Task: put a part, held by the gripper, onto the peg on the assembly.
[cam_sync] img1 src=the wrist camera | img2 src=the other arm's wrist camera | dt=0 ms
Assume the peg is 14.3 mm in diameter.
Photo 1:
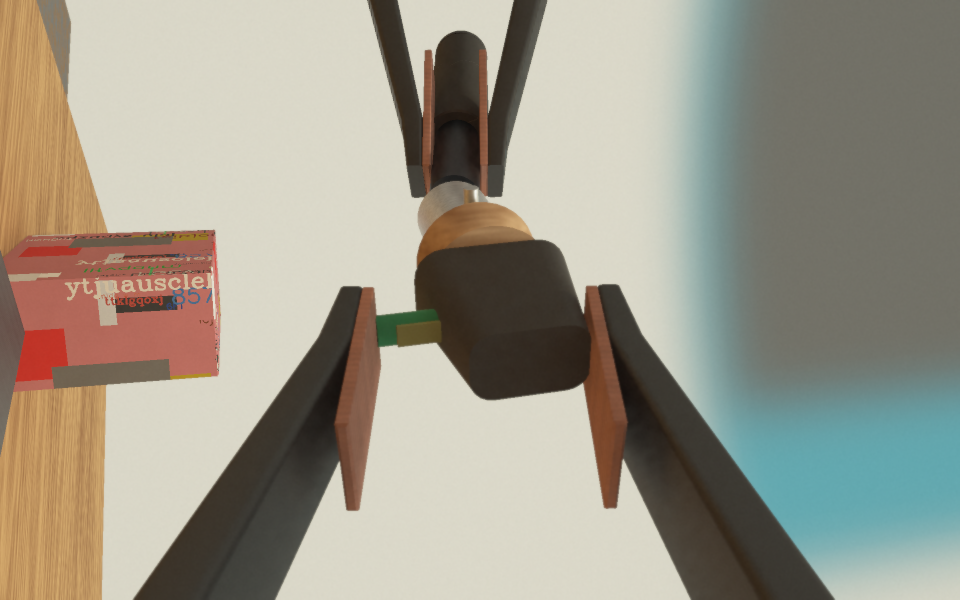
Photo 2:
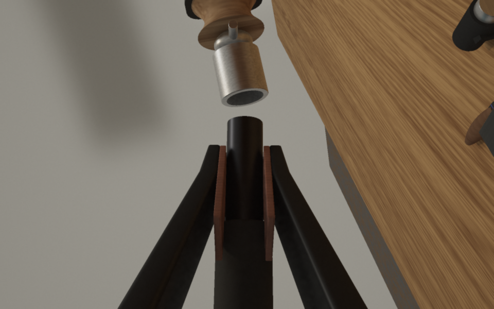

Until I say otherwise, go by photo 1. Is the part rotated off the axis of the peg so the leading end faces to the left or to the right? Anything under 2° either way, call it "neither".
Left

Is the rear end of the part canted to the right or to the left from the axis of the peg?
Right

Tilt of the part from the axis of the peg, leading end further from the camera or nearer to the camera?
Further

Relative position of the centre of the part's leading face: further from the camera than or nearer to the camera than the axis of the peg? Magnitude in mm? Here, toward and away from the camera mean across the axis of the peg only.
Nearer, 0.3 mm

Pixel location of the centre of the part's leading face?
[453, 216]

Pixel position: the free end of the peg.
[454, 198]

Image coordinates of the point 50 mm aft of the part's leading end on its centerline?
[496, 296]

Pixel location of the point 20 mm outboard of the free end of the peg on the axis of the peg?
[452, 233]

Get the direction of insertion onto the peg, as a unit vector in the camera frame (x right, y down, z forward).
[-0.01, -0.55, 0.84]

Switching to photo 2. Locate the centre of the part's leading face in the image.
[245, 98]

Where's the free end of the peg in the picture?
[245, 123]

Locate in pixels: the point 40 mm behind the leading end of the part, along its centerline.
[226, 12]

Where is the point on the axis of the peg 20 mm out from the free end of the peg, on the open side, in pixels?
[245, 79]

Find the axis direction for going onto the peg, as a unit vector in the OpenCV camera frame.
[0.00, 0.94, -0.34]

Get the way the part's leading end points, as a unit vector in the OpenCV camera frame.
[0.20, 0.95, -0.22]

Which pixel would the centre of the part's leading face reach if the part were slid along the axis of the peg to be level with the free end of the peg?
[244, 123]

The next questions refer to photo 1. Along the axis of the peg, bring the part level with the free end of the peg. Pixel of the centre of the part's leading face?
[454, 197]

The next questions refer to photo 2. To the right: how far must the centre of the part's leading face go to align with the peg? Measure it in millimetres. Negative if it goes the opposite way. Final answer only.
0.0
